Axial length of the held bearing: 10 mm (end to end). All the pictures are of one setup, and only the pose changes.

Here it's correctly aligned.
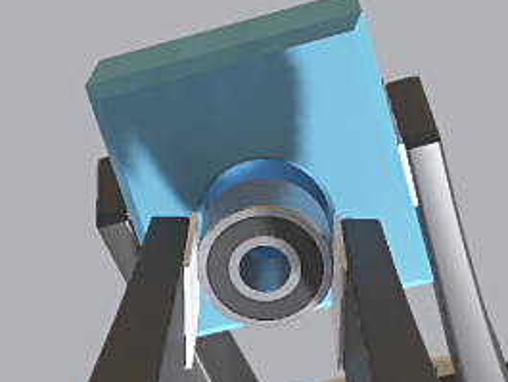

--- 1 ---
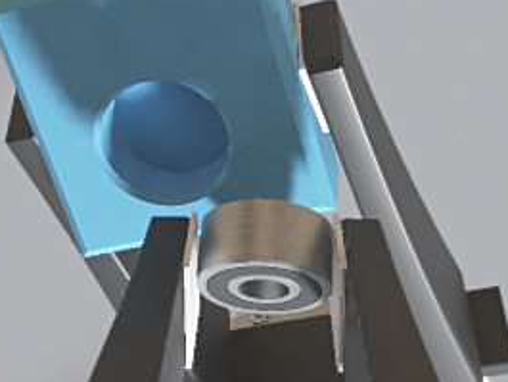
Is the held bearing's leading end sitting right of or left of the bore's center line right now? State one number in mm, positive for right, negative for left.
19.1
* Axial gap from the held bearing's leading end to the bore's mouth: 8.0 mm

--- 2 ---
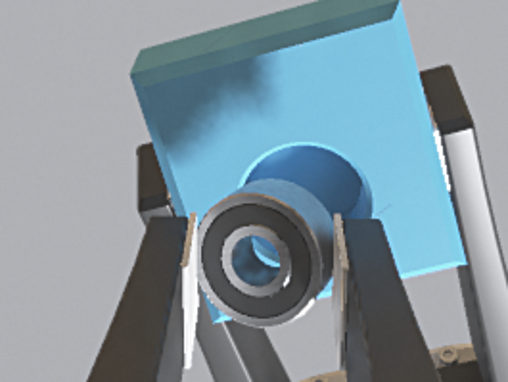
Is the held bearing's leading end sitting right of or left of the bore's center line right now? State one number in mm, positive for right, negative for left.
-4.8
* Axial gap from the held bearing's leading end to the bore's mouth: 10.5 mm

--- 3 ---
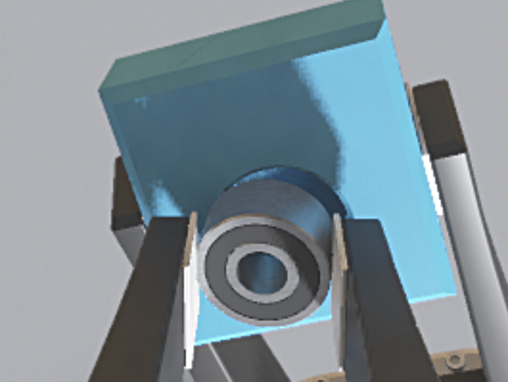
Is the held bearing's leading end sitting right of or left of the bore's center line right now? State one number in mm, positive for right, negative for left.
-1.8
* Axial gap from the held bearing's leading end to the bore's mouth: 1.3 mm

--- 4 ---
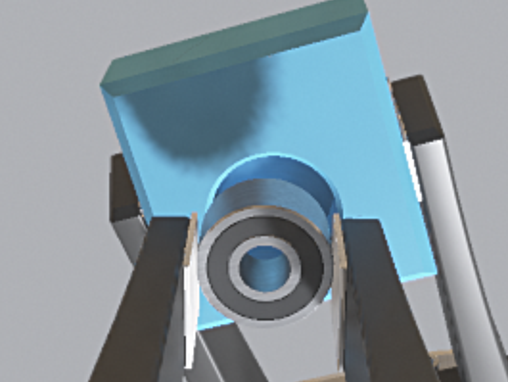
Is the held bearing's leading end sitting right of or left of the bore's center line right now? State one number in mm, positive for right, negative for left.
-1.5
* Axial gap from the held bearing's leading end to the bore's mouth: 9.9 mm

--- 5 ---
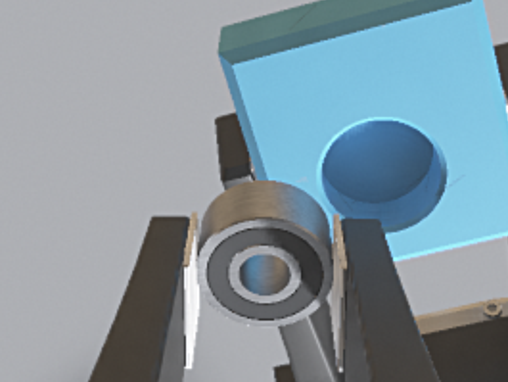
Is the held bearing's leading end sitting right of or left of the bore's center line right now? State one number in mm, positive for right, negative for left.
-19.8
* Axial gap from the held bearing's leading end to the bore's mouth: 20.9 mm

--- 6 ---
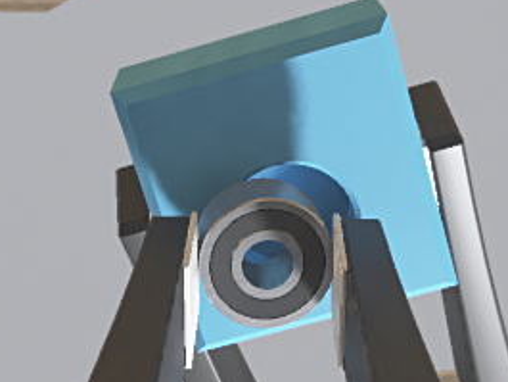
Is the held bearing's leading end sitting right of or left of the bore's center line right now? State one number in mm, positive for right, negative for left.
-5.1
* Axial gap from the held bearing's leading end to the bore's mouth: 4.6 mm

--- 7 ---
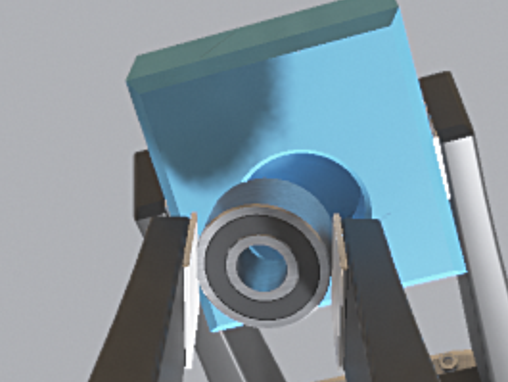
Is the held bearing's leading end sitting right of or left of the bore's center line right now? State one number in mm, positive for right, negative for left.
-5.1
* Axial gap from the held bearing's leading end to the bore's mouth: 8.4 mm
